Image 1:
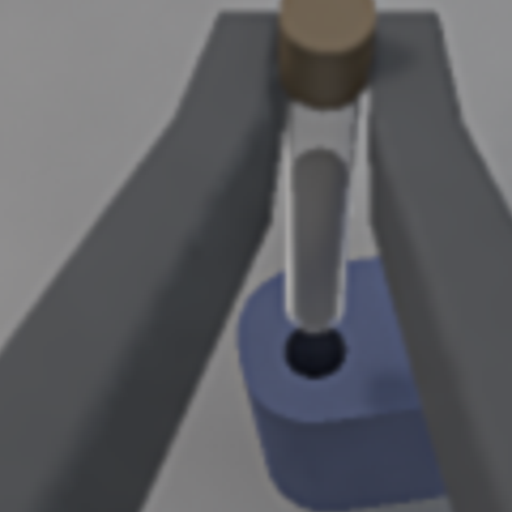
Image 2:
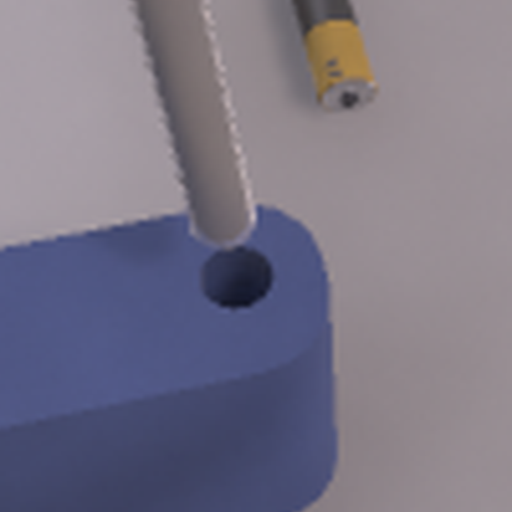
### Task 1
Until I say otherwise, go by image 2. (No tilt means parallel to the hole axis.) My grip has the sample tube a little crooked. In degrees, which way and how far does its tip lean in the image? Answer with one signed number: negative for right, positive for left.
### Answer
-4°

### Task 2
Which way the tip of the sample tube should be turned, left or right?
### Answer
It should be turned to the left.

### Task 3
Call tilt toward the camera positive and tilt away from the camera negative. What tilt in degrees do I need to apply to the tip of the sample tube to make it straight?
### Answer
-3°
